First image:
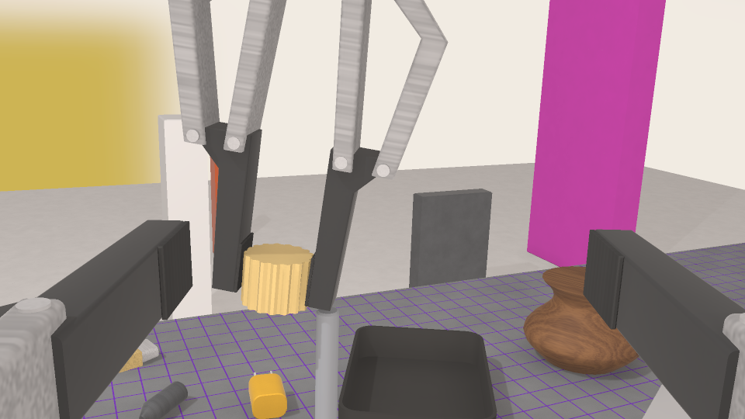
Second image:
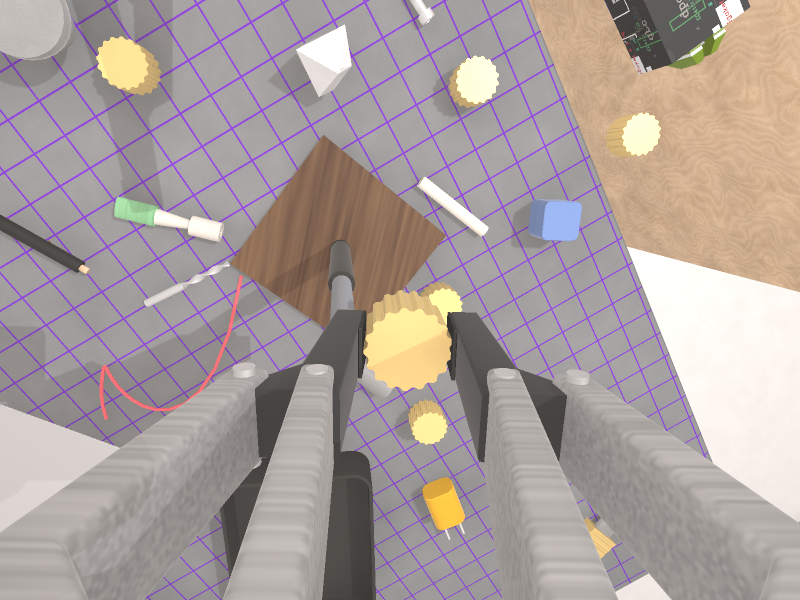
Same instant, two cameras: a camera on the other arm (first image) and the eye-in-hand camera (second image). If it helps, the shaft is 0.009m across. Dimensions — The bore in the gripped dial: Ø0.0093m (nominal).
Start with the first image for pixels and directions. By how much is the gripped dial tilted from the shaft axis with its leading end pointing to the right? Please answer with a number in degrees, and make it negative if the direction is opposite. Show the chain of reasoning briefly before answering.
Leading end at (275, 301)
10 mm back along its center line: (277, 277)
If it were straight, that would be at (275, 277)
The difference has a component of 1.9 px to the right
At about 2.61 px/mm, that's 1.9 / 2.61 = 0.7 mm
Its back end leans asin(0.7 / 10) = 4° that way, so its leading end points to the left
Final answer: -4
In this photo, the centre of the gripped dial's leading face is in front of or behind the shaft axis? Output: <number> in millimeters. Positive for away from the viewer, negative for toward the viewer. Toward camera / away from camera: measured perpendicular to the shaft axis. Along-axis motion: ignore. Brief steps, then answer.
The first image: leading end at (275, 301), shaft at (327, 310)
The second image: leading end at (404, 328), shaft at (343, 327)
Let g be the gap along the axis, d the offset away from the first image's camera, and s the offset to the right in the first image
s ≈ -20.2 mm
In the first image it looks 3.1 mm out along the axis: 0.92 g + 0.38 d + 0.02 s = 3.1
In the second image it looks 1.0 mm out along the axis: 0.32 g + 0.93 d + 0.18 s = 1.0
Solving: g = 2.0 mm, d = 4.3 mm
Final answer: 4.3
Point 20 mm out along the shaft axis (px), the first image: (328, 261)
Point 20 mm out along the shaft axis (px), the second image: (343, 349)
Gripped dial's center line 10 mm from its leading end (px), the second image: (406, 338)
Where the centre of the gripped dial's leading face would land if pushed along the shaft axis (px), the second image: (403, 326)
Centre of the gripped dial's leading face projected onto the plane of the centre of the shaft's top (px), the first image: (275, 306)
